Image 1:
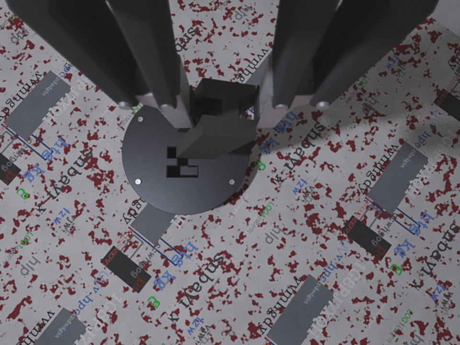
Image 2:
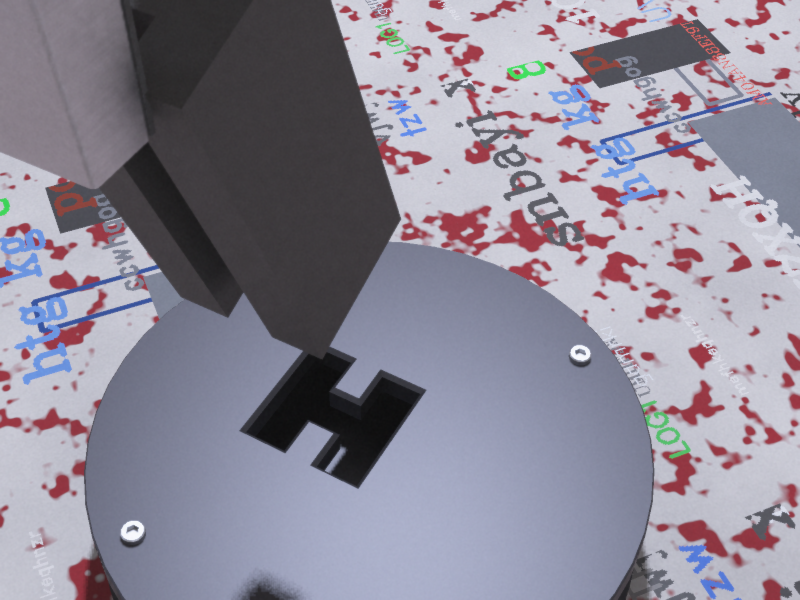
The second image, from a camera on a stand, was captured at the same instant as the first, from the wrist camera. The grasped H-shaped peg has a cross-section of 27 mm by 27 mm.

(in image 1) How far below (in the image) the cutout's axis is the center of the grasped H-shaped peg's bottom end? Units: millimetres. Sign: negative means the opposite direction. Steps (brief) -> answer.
Lower end at [195, 139], cutout at [182, 161]
Gap along the axis ≈ 67.0 mm
Pushed straight in, it lands at [203, 155]
Its miss has a component of 6.1 px up in the image
Scale that way ≈ 1.07 px/mm
Offset = 6.1 / 1.07 = 5.7 mm
=> -5.7
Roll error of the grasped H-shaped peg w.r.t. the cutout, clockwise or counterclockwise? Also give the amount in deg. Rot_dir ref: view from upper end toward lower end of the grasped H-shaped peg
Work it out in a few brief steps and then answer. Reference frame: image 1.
Across its lower end, its midline runs from [195, 158] to [196, 120]
Matched to the cutout, that would run from [195, 158] to [196, 120]
So it's rolled about 0°
=> 0°
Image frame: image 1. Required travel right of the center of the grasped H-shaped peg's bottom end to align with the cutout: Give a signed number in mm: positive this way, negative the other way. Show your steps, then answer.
Lower end at [195, 139], cutout at [182, 161]
Gap along the axis ≈ 67.0 mm
Pushed straight in, it lands at [203, 155]
Its miss has a component of 20.5 px right
Scale that way ≈ 1.08 px/mm
Offset = 20.5 / 1.08 = 19.0 mm
=> -19.0
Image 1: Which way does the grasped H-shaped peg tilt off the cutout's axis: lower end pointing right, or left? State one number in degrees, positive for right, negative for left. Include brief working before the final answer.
Lower end at [195, 139]
50 mm back along its center line: [217, 119]
If it were straight, that would be at [186, 117]
The difference has a component of 31.0 px right
At about 1.89 px/mm, that's 31.0 / 1.89 = 16.4 mm
Its upper end leans asin(16.4 / 50) = 19° that way, so its lower end points left
=> -19
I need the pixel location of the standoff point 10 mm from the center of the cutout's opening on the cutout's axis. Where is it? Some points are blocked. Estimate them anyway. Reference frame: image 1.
[180, 160]
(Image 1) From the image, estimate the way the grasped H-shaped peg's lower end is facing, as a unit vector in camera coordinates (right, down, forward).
[-0.34, 0.10, 0.93]
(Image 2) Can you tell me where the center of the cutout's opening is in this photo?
[334, 410]
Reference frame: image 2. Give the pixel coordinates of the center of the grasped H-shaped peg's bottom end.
[291, 258]
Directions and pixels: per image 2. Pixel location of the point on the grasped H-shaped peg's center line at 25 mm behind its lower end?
[250, 179]
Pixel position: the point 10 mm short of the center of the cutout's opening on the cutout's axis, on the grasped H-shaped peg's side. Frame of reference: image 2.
[332, 381]
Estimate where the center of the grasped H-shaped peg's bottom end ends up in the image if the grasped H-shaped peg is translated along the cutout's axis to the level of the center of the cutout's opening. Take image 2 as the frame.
[309, 486]
